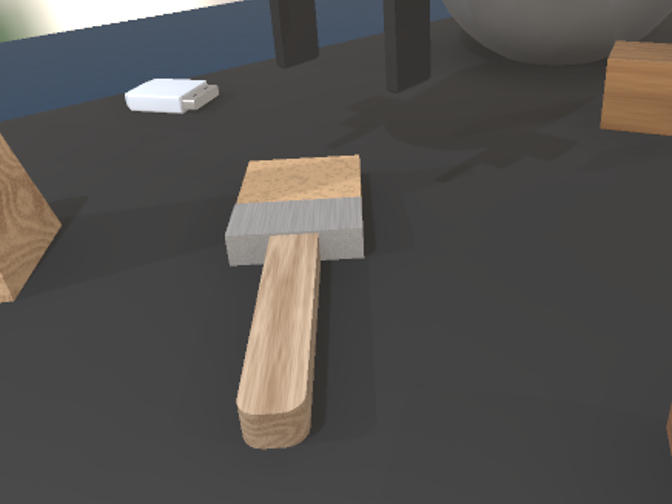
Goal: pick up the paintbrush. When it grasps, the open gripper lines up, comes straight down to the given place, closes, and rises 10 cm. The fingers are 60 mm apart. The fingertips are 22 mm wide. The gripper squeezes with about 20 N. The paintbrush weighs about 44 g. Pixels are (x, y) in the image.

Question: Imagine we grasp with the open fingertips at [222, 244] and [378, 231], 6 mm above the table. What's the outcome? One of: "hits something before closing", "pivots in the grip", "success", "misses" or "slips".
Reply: success
